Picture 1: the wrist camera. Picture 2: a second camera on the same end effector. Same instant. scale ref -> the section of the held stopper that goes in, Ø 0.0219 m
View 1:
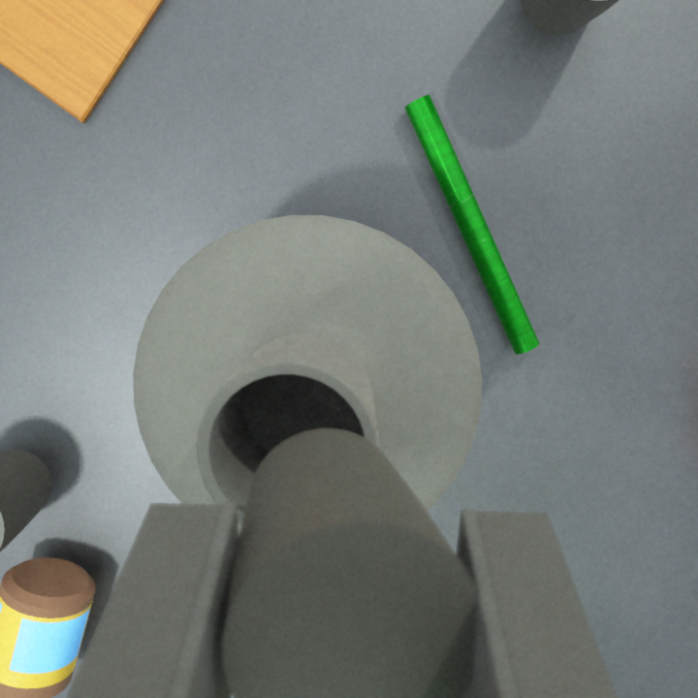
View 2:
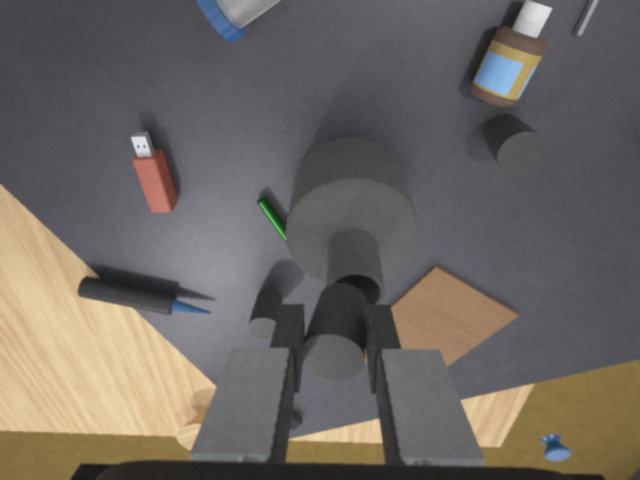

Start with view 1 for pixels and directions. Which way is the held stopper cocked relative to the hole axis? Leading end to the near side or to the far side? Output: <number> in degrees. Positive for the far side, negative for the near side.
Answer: -2
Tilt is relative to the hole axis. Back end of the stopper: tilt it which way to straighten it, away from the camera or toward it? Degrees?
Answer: Toward the camera, 2°
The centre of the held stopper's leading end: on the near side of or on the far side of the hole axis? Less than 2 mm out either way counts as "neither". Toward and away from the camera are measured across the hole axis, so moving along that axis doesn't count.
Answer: far side
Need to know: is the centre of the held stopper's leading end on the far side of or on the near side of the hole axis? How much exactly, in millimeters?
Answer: far side, 3 mm
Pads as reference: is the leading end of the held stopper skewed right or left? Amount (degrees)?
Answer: left, 8 degrees
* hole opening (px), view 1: (287, 451)
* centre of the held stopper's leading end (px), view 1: (324, 500)
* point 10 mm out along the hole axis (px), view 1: (280, 474)
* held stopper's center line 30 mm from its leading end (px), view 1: (356, 642)
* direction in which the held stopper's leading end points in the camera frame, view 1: [-0.13, -0.21, 0.97]
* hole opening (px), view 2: (355, 293)
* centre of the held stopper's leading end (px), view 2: (342, 301)
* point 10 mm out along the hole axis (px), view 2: (356, 310)
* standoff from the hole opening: 9 mm
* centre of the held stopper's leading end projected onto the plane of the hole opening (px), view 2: (342, 287)
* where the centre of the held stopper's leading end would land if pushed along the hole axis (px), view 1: (327, 478)
